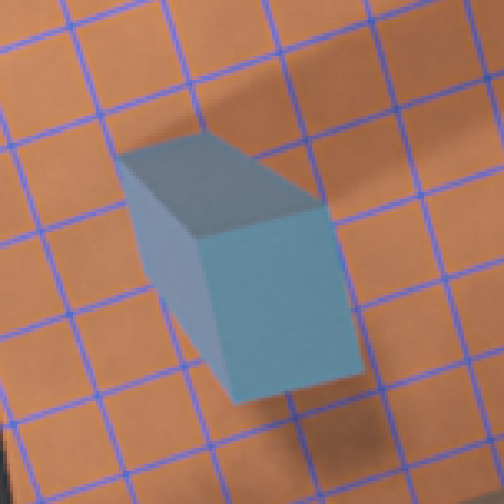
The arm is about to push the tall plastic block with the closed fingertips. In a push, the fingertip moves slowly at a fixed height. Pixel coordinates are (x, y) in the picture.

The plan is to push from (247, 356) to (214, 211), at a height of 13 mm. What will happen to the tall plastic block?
It slides, and turns counterclockwise by about 20° (seen from above).

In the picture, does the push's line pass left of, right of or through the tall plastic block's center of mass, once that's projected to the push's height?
Right of it
